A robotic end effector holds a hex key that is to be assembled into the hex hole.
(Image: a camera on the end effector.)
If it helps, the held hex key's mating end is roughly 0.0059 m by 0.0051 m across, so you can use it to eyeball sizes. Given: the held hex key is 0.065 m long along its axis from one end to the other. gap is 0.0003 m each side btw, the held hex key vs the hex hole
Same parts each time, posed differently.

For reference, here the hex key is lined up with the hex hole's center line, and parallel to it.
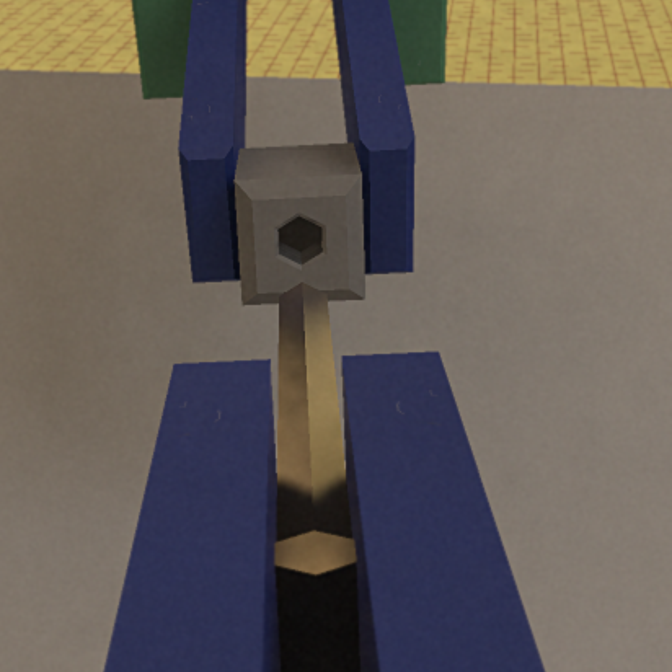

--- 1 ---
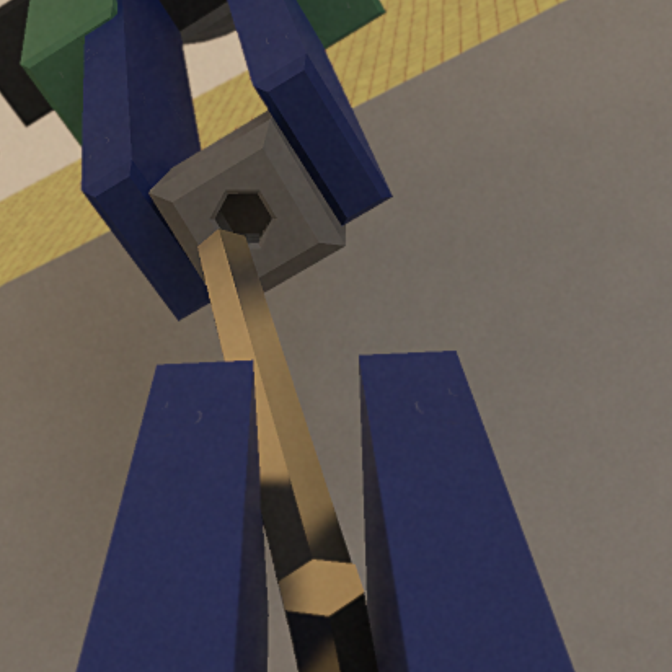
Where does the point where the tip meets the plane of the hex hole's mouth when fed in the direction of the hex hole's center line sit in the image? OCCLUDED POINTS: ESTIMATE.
x=230, y=236
